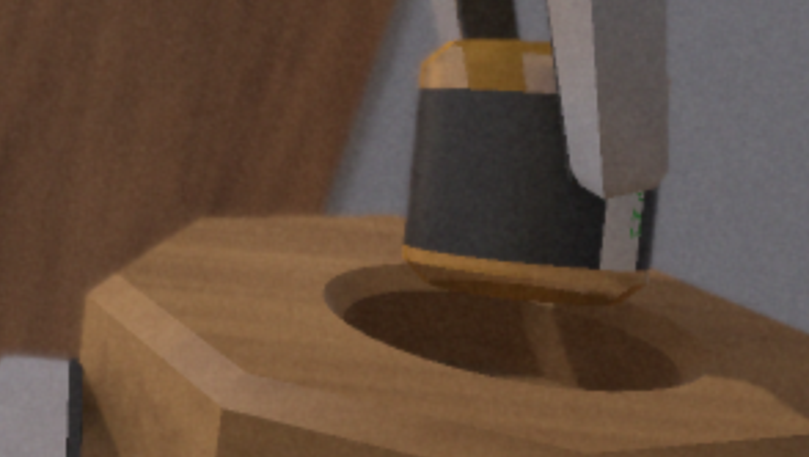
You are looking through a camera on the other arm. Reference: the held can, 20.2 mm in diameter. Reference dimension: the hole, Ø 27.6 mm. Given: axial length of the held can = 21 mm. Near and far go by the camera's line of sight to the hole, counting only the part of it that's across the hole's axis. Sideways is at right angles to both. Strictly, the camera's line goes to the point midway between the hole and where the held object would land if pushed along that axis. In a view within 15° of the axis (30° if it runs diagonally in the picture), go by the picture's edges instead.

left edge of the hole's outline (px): (348, 289)
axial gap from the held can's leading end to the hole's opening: 1.7 mm
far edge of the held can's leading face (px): (522, 284)
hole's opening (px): (511, 319)
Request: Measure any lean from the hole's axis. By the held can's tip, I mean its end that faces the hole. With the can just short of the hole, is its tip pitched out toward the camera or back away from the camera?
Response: Out toward the camera
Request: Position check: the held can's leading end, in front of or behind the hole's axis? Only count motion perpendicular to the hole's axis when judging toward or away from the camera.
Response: behind
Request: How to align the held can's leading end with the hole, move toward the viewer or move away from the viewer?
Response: toward
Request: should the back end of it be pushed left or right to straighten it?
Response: right
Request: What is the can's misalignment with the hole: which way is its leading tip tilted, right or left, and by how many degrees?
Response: Right, 4 degrees
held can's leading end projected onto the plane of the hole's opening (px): (516, 310)
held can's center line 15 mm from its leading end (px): (538, 118)
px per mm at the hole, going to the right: 12.5
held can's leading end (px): (520, 291)
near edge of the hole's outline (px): (501, 370)
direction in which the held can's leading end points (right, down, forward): [-0.08, 0.99, 0.06]
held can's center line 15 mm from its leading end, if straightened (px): (551, 121)
